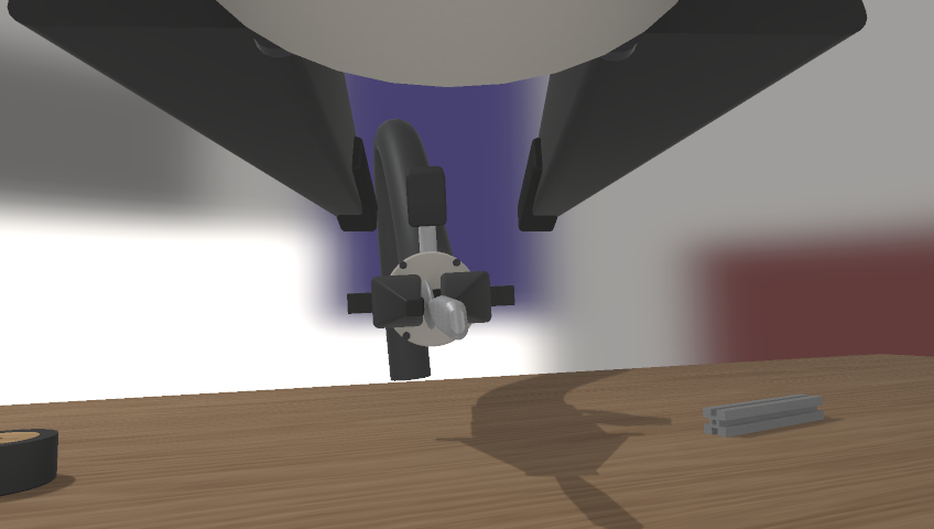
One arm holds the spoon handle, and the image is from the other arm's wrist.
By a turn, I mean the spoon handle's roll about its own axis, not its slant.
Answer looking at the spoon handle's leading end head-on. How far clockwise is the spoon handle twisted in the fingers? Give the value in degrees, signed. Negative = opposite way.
-4
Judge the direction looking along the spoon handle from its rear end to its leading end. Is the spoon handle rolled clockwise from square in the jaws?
Yes
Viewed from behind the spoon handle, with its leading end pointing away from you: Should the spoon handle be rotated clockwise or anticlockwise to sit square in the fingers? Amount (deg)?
4° anticlockwise
